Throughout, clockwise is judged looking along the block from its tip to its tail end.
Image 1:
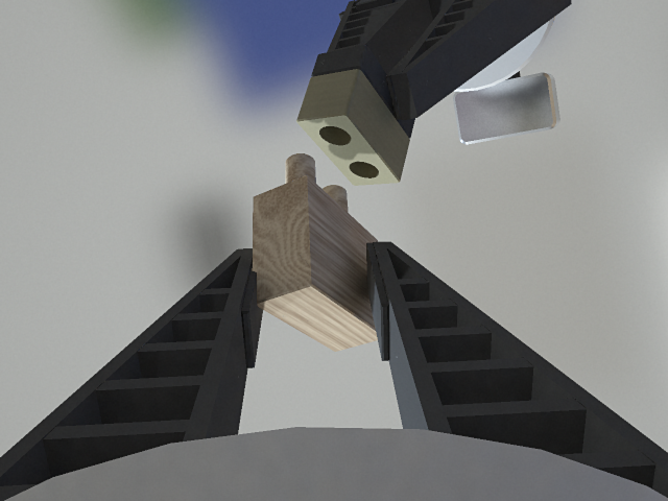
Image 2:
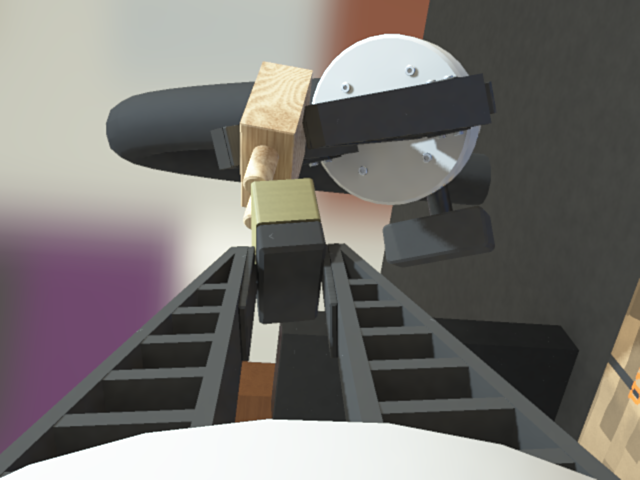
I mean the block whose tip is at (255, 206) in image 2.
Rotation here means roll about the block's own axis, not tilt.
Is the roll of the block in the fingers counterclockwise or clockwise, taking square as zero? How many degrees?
clockwise, 30.0°
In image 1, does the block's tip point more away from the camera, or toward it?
away
